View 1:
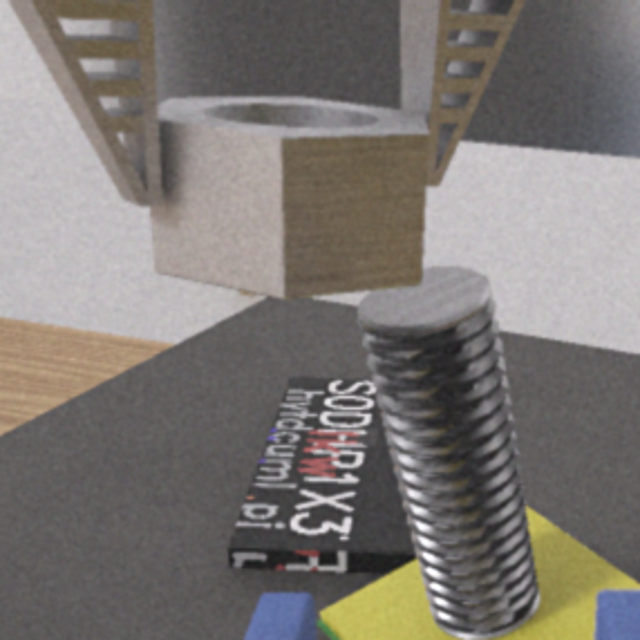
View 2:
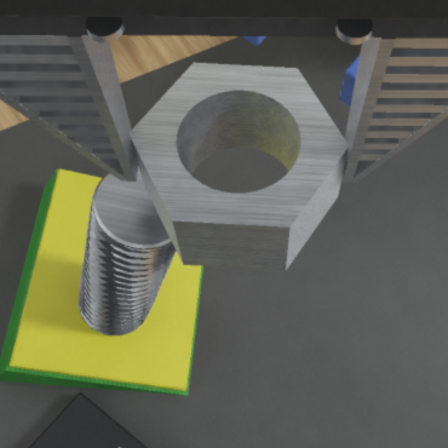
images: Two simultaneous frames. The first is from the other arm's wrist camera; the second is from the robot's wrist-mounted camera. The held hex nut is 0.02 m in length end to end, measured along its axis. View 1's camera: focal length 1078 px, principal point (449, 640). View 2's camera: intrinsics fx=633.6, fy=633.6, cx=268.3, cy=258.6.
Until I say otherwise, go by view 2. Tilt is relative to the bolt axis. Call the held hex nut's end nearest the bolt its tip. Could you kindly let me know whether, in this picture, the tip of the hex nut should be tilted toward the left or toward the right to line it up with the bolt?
The tip should be tilted toward the left.

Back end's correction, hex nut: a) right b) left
a
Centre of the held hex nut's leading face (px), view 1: (294, 261)
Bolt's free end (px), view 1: (423, 294)
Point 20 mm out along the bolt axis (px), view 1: (399, 174)
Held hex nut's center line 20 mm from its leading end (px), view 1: (292, 118)
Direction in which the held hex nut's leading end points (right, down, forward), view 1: [-0.06, 0.84, 0.54]
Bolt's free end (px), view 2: (142, 203)
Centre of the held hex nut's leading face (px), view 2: (241, 192)
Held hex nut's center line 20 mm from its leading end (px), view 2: (238, 140)
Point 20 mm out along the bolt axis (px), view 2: (154, 159)
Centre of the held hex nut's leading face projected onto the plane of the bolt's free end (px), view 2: (226, 220)
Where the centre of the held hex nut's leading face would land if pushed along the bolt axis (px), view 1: (317, 344)

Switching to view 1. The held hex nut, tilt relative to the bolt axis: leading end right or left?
Left

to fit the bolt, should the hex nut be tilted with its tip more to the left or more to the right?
right
